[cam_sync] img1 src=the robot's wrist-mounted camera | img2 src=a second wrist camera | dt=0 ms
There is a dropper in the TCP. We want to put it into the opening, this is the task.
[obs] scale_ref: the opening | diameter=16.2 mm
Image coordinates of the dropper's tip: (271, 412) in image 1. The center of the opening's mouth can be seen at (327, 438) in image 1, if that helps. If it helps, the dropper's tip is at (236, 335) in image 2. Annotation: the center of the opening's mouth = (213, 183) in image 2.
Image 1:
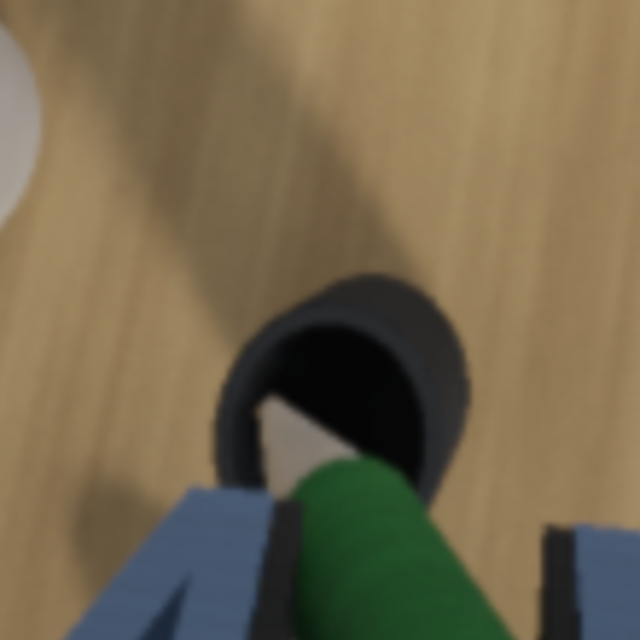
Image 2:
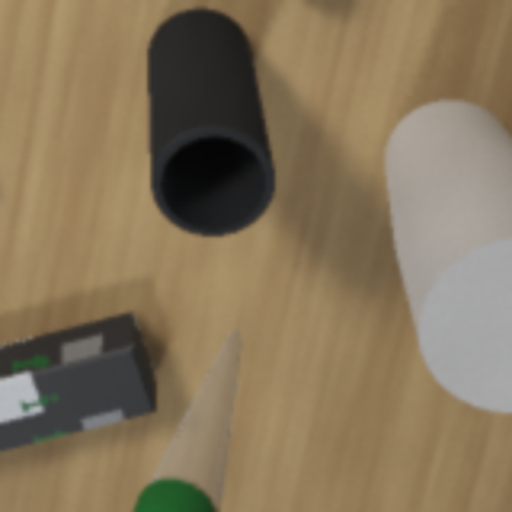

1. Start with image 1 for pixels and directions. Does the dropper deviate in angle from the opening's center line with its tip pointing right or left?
left
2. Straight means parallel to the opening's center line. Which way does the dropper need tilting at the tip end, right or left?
Right
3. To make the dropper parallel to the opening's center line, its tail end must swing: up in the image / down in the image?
up
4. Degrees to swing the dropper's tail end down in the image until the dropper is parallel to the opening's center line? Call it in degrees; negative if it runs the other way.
-7
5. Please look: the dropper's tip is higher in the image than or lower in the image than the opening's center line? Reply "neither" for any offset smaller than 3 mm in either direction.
higher
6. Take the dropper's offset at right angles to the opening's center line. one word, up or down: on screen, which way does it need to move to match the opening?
down
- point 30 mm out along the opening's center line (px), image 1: (280, 492)
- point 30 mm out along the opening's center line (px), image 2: (228, 327)
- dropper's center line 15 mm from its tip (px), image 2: (212, 411)
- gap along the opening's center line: 26.4 mm
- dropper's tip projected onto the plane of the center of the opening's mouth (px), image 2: (221, 208)
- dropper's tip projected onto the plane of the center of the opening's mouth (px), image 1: (314, 375)
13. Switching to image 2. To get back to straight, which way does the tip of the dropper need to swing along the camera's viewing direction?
Toward the camera
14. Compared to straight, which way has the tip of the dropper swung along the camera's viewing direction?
Away from the camera
